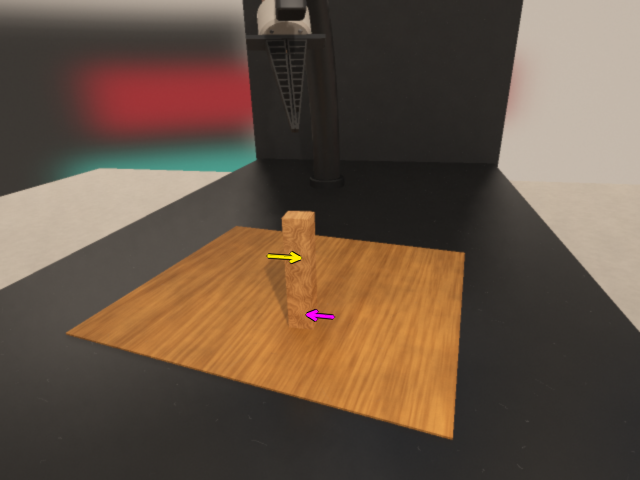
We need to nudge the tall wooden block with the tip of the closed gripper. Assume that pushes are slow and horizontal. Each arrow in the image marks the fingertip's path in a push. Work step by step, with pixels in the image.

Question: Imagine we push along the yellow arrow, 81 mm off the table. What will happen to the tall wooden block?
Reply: Center of mass: [301, 271]
Path: [268, 255] to [299, 258]
The push is 81 mm up, and the edge of the base is 14 mm past the center of mass.
Tipping takes table friction over about 0.2, and most tables have more.
Answer: It starts to tip over.
